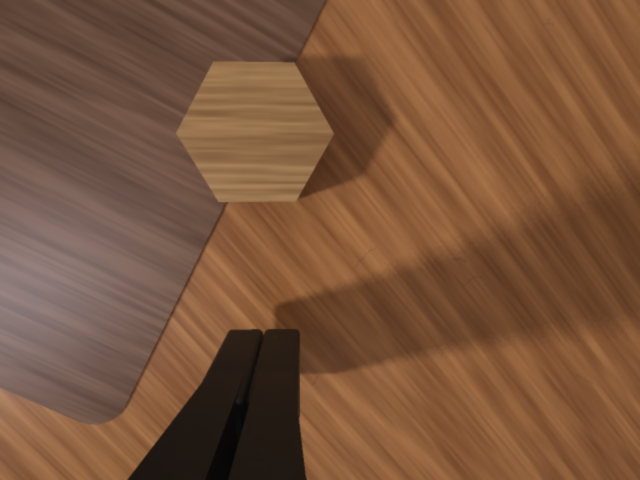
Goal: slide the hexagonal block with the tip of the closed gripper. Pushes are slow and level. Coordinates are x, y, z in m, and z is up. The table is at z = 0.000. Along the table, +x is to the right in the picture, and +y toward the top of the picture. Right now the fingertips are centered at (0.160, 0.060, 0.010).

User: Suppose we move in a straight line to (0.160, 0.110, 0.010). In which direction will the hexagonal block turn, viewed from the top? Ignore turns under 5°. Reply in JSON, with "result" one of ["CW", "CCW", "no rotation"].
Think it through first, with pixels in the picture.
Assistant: The push goes from (264, 366) to (258, 174).
In the picture, it goes mostly up.
The center of mass is at (260, 138).
The push's line passes through the center of mass.
Pushing up, through the center of mass, slides it with almost no turn.
Answer: {"result": "no rotation"}

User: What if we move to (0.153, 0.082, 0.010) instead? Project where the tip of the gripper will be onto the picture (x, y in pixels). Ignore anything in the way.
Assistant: (234, 288)

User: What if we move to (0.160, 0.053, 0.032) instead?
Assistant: (254, 449)

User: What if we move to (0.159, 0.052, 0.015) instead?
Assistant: (256, 406)
